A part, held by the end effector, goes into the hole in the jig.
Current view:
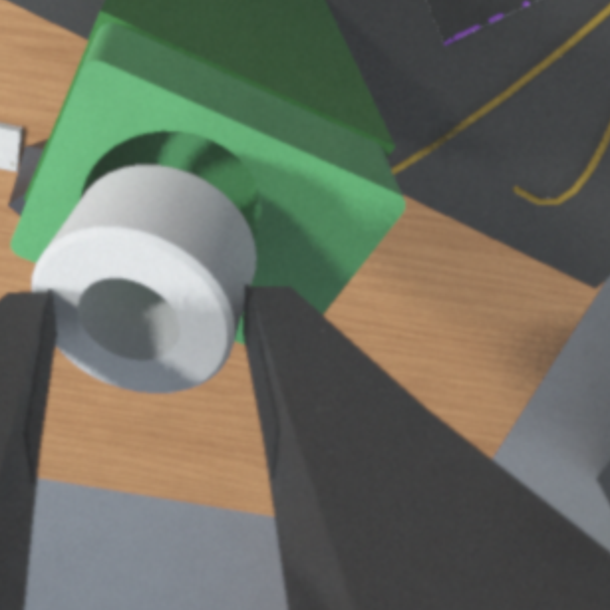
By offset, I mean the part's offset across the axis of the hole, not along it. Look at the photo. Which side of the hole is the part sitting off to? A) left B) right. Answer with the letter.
A
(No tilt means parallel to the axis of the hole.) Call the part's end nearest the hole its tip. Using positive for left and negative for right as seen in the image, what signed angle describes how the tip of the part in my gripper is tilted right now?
-12°
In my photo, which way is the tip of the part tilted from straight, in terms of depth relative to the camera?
Toward the camera
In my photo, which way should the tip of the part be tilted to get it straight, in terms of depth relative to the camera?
Away from the camera
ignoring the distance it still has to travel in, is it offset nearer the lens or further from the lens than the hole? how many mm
further from the lens, 1.5 mm
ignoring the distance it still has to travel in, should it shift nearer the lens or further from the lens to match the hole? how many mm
nearer the lens, 1.5 mm
